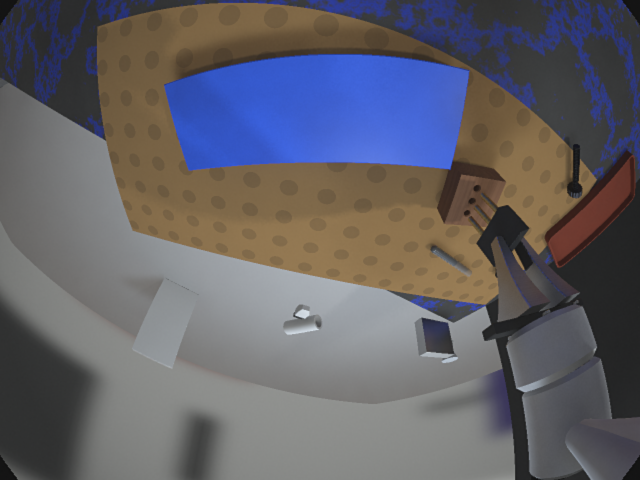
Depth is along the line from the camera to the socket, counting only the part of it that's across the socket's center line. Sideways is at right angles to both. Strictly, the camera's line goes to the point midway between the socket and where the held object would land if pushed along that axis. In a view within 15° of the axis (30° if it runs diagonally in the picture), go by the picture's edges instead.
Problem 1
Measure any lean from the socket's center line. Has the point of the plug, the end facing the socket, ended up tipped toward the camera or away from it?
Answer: Toward the camera

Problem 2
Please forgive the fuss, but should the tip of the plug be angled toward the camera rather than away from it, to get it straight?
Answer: No

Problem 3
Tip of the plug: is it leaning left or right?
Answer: Left.
